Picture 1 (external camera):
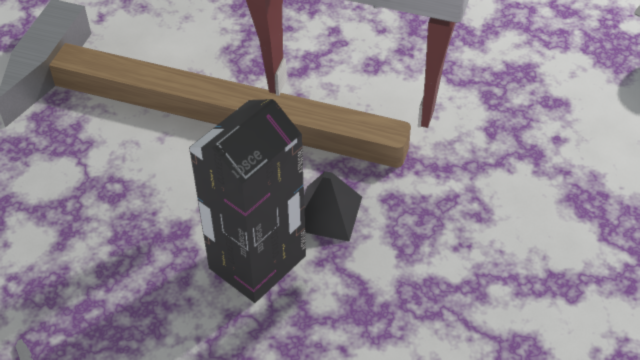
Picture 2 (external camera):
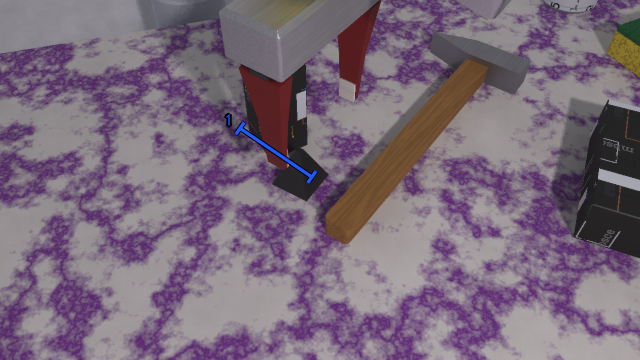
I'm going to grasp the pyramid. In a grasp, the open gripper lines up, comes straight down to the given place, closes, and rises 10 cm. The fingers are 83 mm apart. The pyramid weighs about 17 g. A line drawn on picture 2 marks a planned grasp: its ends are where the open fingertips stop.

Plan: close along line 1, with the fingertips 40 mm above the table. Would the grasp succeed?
No
